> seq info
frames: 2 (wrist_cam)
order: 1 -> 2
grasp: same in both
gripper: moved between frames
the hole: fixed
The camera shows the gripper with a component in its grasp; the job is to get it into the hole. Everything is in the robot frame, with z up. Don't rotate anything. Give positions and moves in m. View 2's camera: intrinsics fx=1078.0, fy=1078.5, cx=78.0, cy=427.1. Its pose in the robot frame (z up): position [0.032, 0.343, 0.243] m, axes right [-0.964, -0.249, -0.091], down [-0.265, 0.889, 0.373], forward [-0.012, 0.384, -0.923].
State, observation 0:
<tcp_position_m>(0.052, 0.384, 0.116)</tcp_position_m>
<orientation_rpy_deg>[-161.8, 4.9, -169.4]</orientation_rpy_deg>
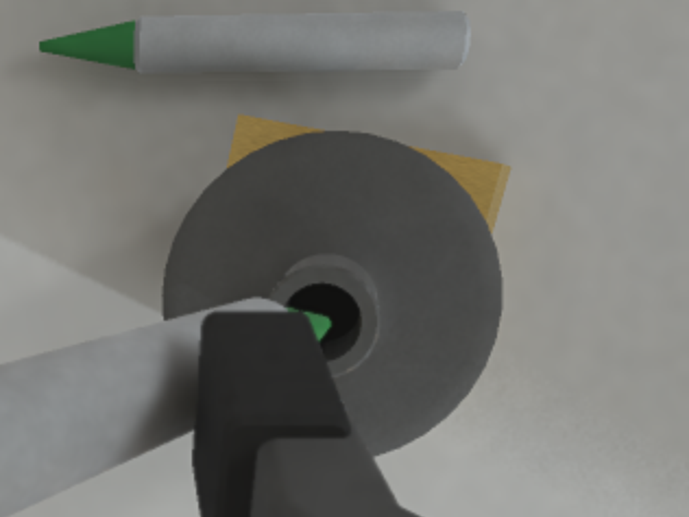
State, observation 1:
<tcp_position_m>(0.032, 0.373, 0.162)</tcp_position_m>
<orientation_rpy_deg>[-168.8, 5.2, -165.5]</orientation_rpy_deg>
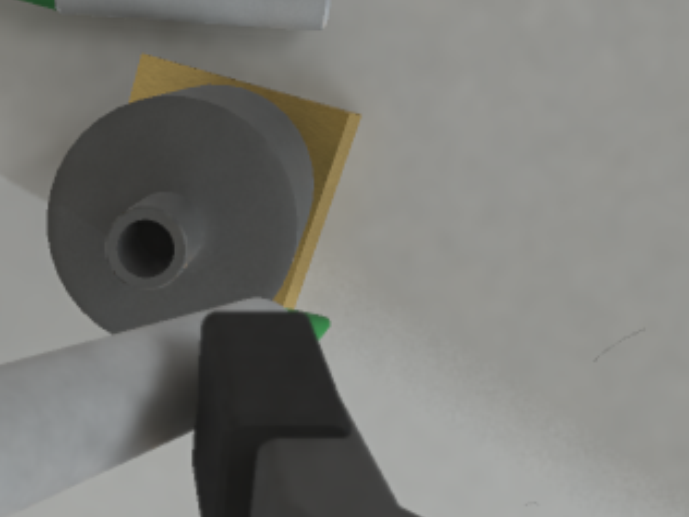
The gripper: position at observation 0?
(0.052, 0.384, 0.116)
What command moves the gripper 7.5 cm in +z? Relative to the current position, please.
(0.000, 0.000, 0.075)
